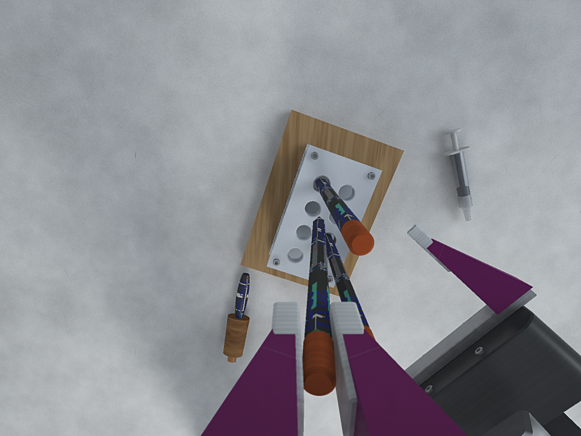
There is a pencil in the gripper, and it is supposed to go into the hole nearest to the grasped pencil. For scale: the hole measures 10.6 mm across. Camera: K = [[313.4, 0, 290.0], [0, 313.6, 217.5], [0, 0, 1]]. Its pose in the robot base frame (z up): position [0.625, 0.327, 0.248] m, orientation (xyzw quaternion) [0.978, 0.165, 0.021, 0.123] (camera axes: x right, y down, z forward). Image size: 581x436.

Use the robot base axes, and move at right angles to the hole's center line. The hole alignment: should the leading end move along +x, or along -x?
-x
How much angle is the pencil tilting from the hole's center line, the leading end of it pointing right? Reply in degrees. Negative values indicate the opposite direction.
5
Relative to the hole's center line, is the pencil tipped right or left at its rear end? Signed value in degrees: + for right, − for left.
-5
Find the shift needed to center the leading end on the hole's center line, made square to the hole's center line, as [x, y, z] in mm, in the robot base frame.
[-4.8, 2.1, 0.0]
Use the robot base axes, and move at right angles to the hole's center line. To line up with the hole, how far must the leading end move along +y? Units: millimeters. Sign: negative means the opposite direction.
2.1
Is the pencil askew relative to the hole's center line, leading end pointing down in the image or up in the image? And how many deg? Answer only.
0 degrees
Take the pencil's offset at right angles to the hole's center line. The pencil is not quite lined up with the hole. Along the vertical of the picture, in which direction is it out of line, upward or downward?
Downward
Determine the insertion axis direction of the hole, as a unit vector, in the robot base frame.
[0.00, 0.00, -1.00]
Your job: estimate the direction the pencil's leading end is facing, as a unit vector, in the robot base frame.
[0.08, 0.03, -1.00]
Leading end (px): (319, 216)
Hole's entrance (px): (312, 208)
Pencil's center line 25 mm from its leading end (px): (319, 227)
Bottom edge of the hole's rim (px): (312, 216)
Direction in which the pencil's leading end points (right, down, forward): [0.09, -0.25, 0.96]
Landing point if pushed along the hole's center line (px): (318, 214)
